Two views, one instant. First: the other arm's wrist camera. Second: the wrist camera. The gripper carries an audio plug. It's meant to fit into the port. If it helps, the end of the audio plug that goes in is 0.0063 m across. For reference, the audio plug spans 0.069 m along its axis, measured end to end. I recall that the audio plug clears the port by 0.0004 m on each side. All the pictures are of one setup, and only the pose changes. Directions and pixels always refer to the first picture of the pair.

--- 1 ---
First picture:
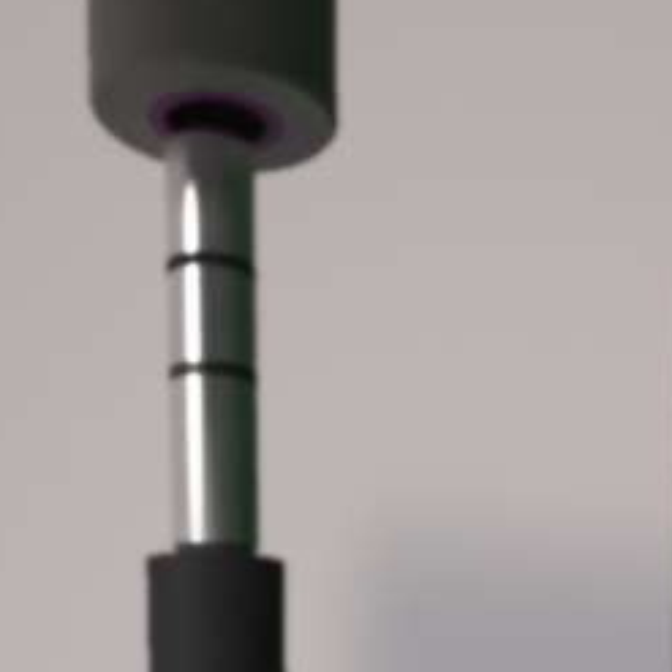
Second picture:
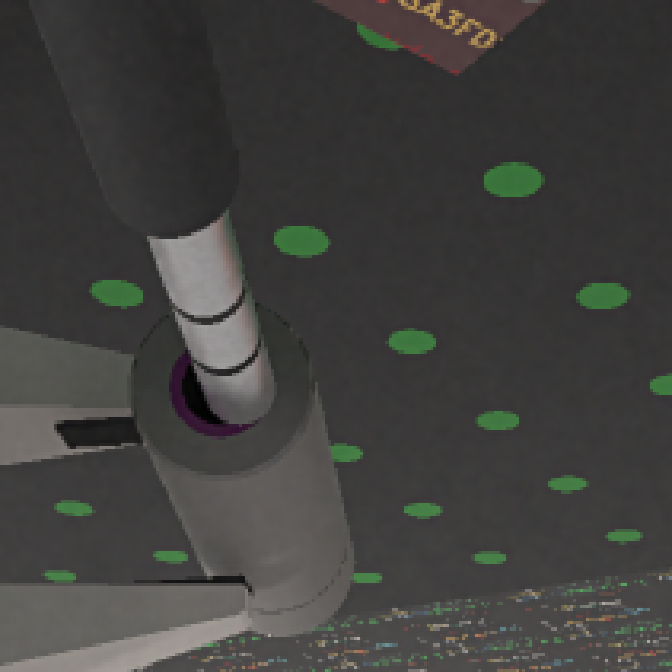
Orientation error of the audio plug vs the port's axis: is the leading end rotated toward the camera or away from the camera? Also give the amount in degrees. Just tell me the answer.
0°
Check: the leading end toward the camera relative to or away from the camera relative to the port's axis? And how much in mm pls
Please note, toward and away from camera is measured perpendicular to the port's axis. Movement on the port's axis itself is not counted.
Away, 2.1 mm
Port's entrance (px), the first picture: [216, 123]
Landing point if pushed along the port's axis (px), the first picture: [209, 136]

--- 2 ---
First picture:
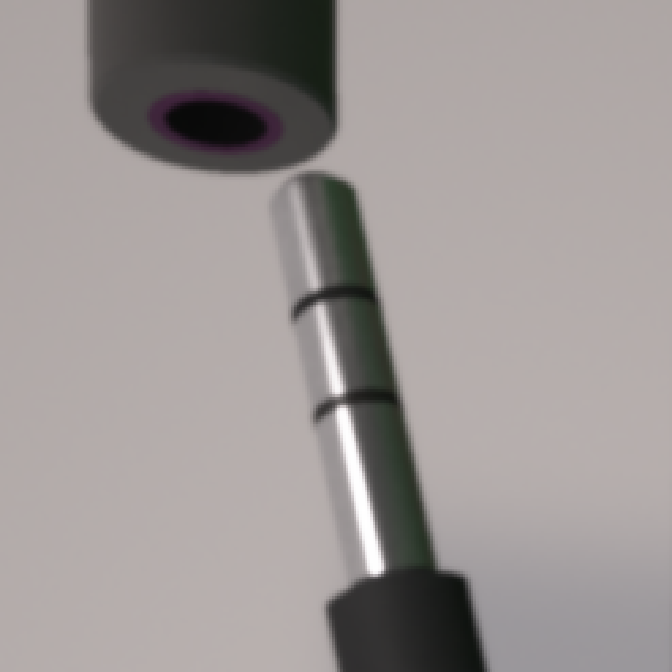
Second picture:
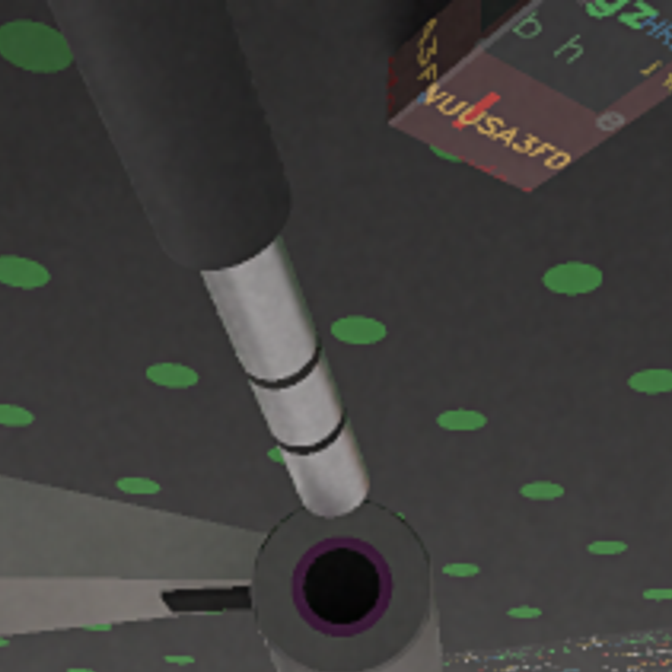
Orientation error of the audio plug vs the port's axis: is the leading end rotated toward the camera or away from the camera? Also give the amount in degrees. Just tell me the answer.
Away, 12°
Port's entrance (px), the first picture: [216, 123]
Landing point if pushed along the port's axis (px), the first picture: [310, 124]

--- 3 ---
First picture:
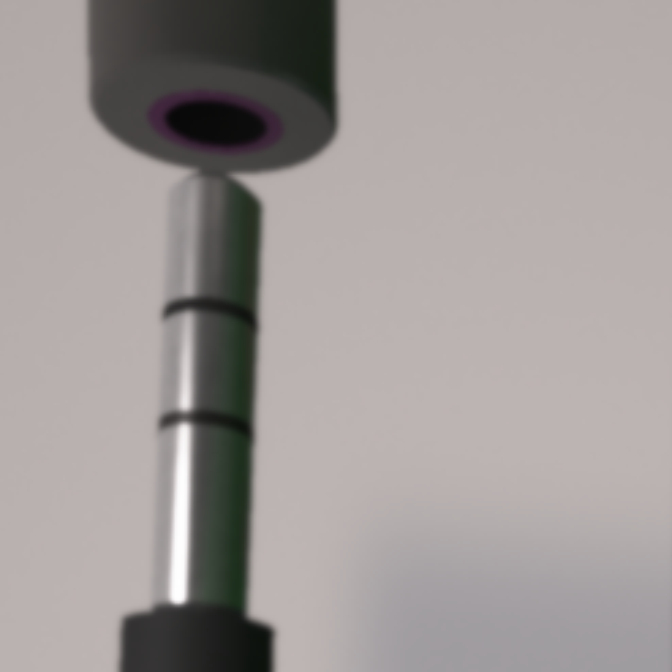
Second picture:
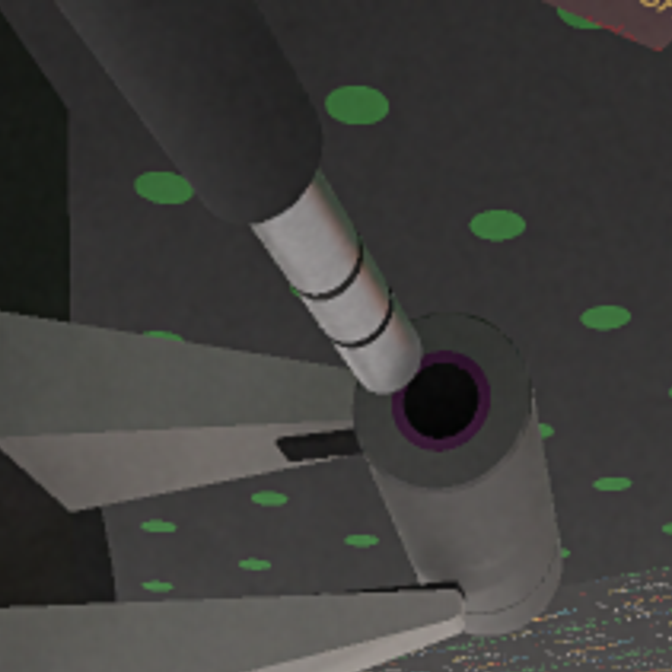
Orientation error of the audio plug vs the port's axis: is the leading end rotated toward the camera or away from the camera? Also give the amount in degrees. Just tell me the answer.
Away, 7°
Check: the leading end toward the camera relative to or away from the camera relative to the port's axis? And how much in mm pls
Toward, 3.7 mm
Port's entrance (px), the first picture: [216, 123]
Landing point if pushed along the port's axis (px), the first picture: [214, 98]

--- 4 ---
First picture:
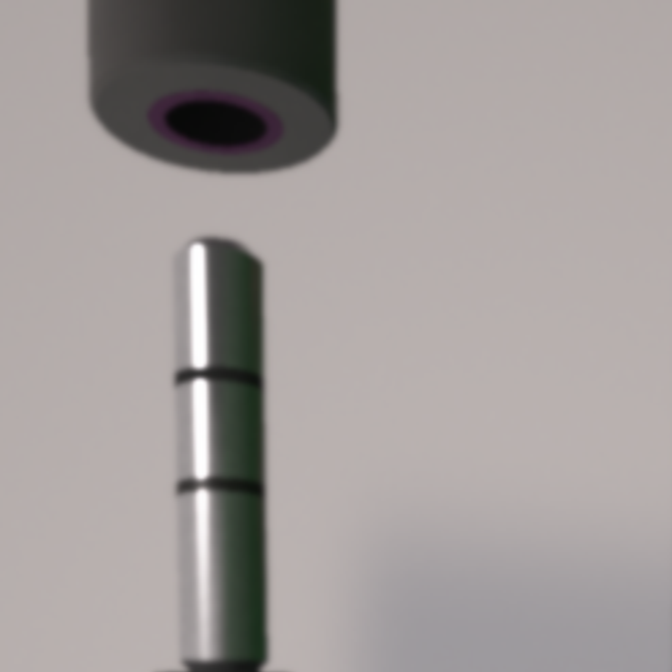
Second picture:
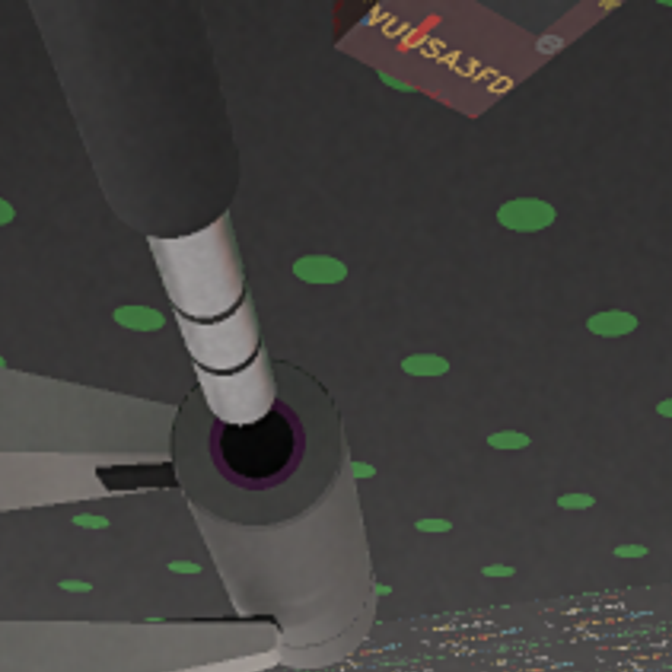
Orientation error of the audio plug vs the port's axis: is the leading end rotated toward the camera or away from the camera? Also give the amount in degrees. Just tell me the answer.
0°
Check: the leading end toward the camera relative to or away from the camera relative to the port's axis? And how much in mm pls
0.0 mm
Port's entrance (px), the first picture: [216, 123]
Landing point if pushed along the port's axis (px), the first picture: [216, 123]

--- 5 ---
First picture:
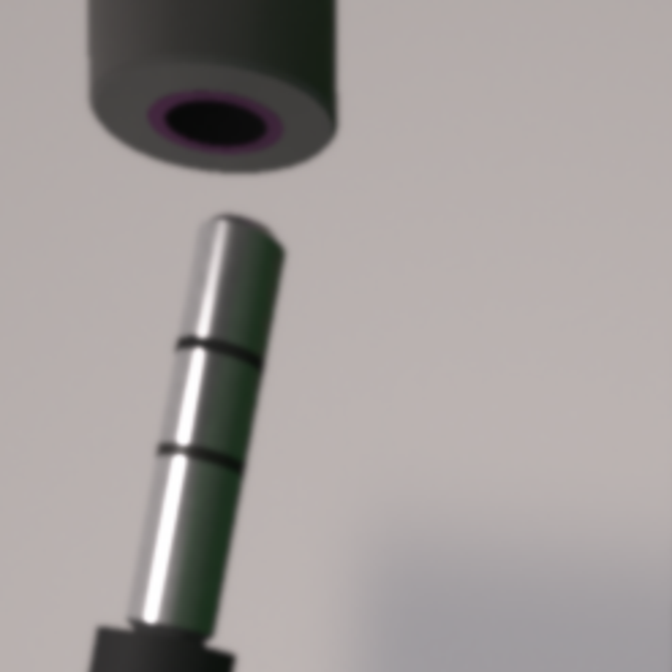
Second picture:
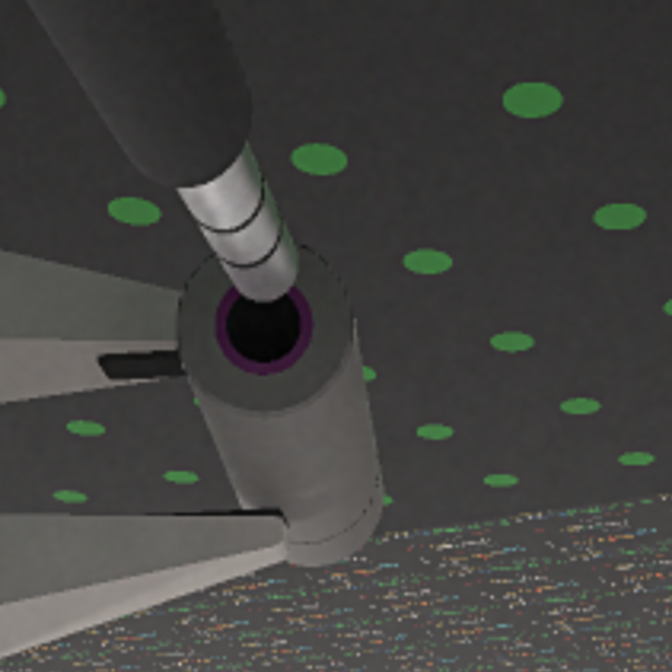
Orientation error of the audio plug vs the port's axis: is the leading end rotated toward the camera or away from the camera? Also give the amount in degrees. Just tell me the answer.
0°
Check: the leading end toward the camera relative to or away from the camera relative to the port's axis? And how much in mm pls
Away, 0.8 mm
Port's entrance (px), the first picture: [216, 123]
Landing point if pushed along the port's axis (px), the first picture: [243, 131]

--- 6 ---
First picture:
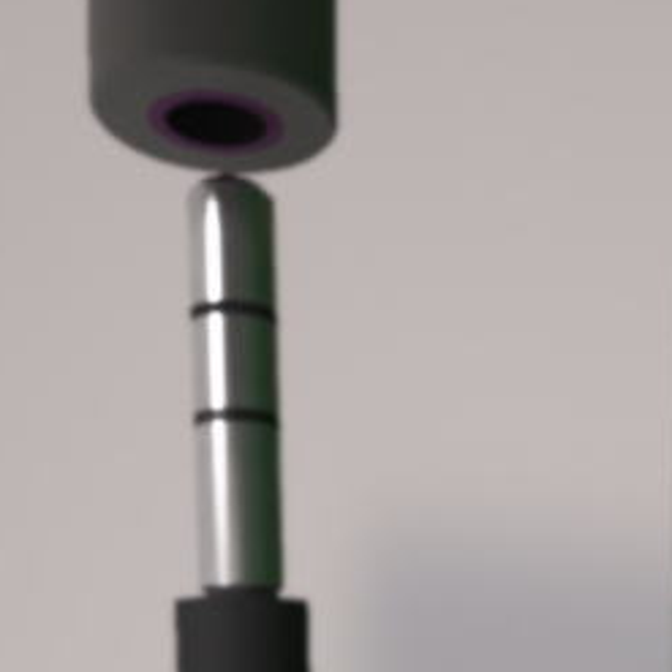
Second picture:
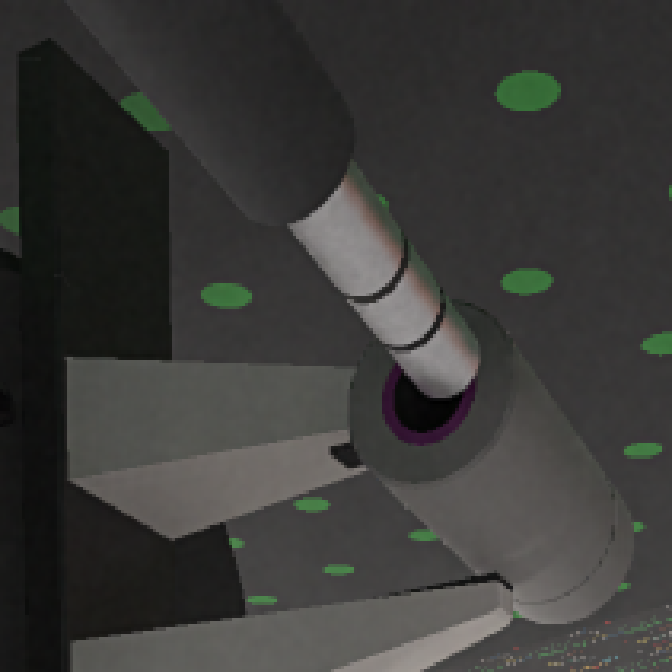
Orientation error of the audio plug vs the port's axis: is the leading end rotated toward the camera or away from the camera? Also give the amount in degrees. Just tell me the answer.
Toward, 1°
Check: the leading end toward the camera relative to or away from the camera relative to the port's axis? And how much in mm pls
Away, 3.2 mm
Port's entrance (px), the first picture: [216, 123]
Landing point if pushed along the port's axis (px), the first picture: [230, 145]
